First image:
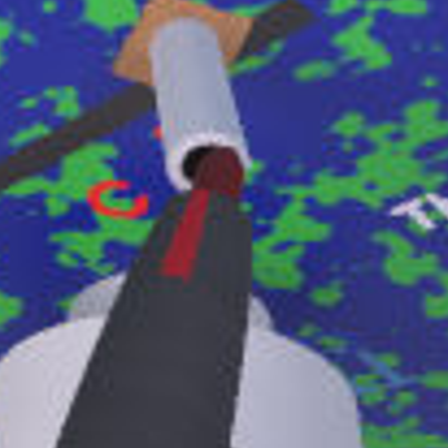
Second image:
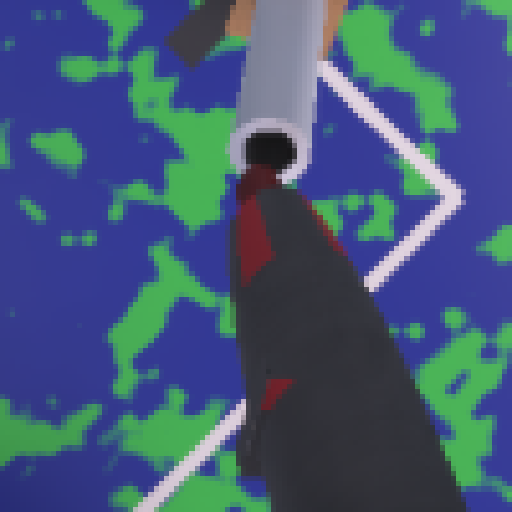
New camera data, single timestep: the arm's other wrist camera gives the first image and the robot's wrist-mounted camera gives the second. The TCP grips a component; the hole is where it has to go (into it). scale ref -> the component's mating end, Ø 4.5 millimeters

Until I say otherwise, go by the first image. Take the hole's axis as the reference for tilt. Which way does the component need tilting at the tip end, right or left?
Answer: Left

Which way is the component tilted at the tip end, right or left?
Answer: Right

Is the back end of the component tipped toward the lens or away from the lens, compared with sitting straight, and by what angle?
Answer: Away from the lens, 6°

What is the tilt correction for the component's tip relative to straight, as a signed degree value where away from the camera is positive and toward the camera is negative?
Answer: +6°

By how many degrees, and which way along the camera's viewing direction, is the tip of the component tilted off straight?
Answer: 6° toward the camera

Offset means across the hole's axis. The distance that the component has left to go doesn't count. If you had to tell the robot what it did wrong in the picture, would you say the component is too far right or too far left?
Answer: I'd say it's too far right.

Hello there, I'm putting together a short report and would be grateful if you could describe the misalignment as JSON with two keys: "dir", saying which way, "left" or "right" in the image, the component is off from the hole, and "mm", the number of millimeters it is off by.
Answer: {"dir": "right", "mm": 1.9}

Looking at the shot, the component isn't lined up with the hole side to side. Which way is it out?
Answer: Right

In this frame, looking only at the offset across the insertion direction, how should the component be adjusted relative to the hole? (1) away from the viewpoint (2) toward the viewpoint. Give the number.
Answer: 1

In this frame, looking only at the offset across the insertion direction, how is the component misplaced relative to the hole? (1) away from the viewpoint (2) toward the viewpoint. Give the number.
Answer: 2

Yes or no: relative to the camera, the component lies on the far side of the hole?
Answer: No
